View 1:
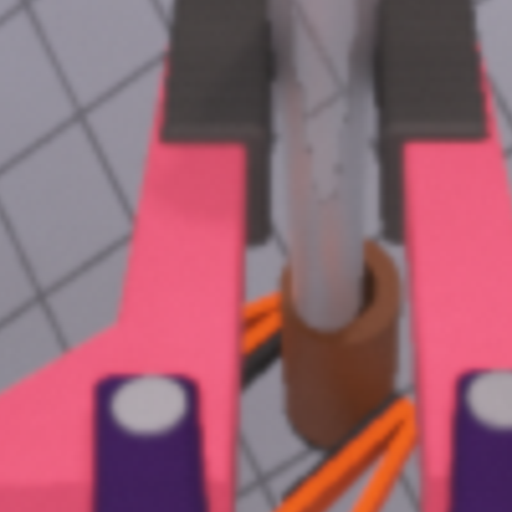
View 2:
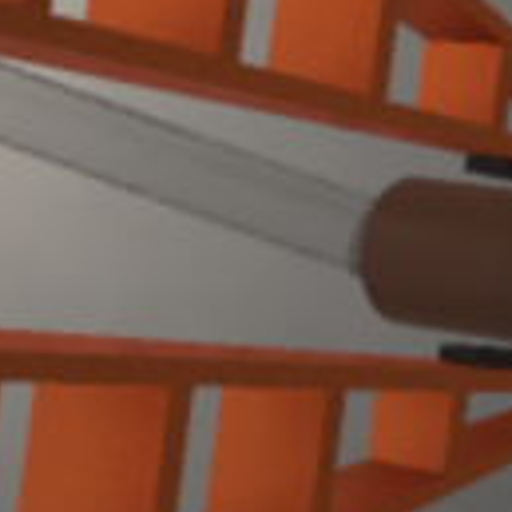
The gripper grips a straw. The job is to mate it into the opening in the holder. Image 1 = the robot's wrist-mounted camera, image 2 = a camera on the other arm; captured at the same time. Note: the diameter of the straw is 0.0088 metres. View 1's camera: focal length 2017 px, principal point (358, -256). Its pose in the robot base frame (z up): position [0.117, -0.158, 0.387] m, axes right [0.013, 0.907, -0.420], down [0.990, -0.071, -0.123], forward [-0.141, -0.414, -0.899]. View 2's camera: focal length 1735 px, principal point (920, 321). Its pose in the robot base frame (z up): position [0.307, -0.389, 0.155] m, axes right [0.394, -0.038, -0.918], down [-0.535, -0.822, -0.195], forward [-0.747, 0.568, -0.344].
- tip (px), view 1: (327, 295)
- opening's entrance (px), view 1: (340, 287)
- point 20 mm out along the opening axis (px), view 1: (340, 208)
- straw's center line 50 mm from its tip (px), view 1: (325, 194)
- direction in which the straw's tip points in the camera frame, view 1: [-0.01, 0.46, 0.89]
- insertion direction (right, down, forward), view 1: [-0.01, 0.69, 0.73]
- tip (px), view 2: (372, 239)
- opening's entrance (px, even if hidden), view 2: (410, 250)
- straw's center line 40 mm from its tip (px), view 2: (59, 124)
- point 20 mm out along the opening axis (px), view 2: (266, 230)
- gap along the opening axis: 0.0027 m
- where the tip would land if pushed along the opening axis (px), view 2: (392, 241)
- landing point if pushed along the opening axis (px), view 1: (327, 306)

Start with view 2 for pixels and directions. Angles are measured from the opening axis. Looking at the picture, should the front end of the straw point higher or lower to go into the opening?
higher

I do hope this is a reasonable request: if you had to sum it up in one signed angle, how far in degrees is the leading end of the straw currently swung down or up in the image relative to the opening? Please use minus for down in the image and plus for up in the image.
-11°

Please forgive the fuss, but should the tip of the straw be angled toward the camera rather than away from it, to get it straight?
Yes

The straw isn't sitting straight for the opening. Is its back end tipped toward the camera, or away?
Toward

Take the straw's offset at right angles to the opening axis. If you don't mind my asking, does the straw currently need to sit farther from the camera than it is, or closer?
farther

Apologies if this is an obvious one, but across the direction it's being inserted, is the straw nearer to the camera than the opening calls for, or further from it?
nearer

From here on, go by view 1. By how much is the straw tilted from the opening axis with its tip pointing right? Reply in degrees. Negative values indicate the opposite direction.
0
